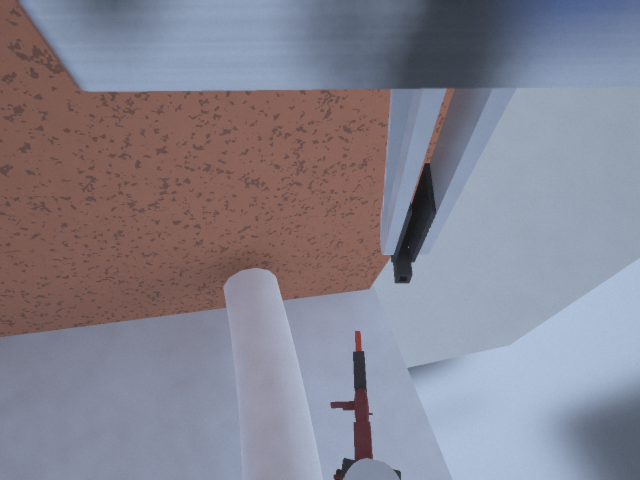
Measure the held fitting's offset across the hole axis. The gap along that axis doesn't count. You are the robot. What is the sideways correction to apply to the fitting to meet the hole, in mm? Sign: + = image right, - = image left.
+19 mm
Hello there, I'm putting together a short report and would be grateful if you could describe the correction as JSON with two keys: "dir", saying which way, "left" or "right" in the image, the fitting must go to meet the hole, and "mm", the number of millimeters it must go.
{"dir": "right", "mm": 19}
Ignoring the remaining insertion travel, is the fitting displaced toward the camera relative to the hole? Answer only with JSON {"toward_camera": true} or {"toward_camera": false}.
{"toward_camera": false}
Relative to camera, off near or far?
Far
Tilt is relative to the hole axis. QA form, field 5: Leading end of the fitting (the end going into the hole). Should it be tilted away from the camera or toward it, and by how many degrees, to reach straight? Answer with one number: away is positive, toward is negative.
-15°
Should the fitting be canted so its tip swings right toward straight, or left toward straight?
Right
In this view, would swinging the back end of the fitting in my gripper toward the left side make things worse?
No
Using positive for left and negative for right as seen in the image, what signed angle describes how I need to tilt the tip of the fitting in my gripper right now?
-2°
